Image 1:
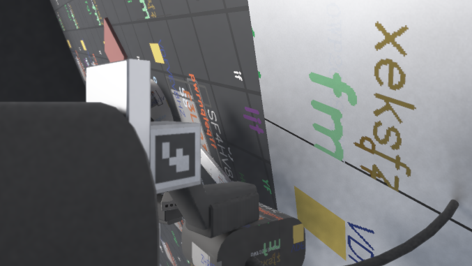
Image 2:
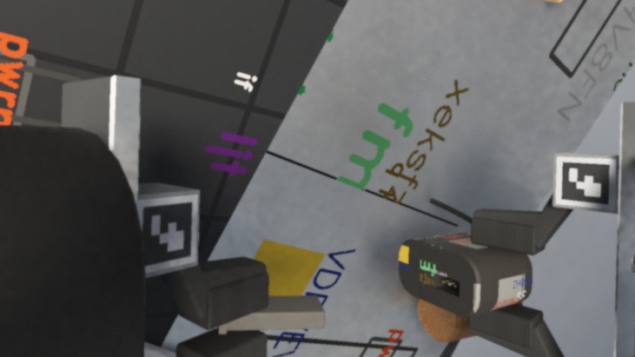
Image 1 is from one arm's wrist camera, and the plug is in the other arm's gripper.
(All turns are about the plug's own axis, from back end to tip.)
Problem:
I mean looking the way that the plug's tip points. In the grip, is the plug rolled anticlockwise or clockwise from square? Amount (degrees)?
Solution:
5.3 degrees clockwise
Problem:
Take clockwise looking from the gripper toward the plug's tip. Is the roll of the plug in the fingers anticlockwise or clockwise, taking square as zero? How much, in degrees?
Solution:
5.3 degrees clockwise
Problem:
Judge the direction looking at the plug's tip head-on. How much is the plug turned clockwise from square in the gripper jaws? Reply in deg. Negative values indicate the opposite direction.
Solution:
-5.3
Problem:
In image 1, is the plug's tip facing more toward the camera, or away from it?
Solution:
Toward
